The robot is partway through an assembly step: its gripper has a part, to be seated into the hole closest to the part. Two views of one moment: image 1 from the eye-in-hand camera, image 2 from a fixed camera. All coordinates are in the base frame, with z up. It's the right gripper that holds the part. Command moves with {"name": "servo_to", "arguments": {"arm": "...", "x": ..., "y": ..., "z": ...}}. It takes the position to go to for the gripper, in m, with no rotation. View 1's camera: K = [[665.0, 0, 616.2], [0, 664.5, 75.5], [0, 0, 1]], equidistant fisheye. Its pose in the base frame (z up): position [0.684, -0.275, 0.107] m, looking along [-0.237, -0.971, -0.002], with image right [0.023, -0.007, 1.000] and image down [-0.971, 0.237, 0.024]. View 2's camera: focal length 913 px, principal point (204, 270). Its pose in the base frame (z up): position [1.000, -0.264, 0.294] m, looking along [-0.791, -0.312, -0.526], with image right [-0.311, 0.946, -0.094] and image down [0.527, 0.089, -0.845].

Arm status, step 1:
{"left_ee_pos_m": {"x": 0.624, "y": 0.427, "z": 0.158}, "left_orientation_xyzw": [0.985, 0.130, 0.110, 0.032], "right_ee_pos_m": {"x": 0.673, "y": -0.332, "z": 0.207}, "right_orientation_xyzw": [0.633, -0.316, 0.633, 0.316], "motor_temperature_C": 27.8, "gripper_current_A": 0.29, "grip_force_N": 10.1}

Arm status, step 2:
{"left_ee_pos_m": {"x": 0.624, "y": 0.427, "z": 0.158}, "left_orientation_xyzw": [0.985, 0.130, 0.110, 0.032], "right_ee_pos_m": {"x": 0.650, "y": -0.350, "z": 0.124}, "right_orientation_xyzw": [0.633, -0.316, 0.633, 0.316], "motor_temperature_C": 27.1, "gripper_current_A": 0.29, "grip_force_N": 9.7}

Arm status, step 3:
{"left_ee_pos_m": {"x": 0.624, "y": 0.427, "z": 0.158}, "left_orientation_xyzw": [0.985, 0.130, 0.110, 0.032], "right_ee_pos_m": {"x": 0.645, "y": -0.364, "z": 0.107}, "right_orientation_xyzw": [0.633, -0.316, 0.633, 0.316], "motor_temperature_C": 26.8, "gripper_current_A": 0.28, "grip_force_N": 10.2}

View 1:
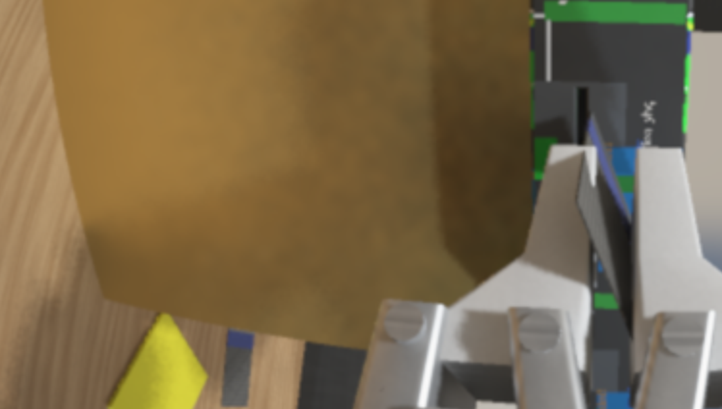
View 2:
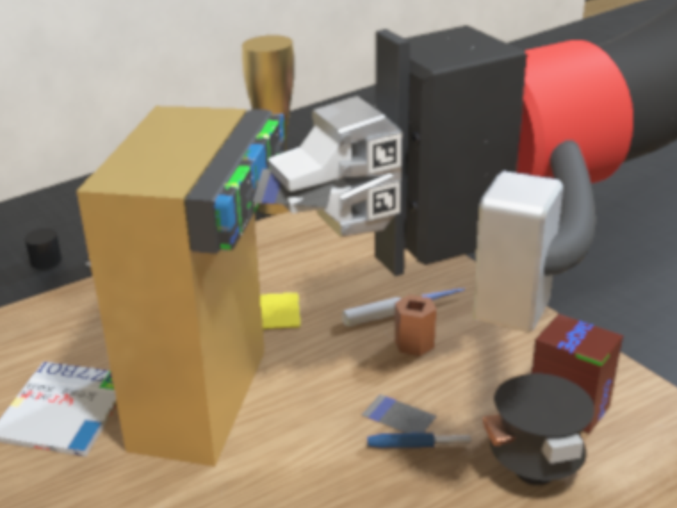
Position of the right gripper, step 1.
{"x": 0.673, "y": -0.332, "z": 0.207}

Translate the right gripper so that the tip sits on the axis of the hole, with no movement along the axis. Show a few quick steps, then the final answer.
Now at {"x": 0.645, "y": -0.364, "z": 0.107}
Move by {"x": 0.002, "y": 0.000, "z": -0.005}
x: 0.645 + 0.002 = 0.647
y: -0.364 + 0.000 = -0.364
z: 0.107 - 0.005 = 0.102
=> {"name": "servo_to", "arguments": {"arm": "right", "x": 0.647, "y": -0.364, "z": 0.102}}

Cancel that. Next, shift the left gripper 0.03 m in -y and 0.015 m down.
{"name": "servo_to", "arguments": {"arm": "left", "x": 0.624, "y": 0.397, "z": 0.143}}
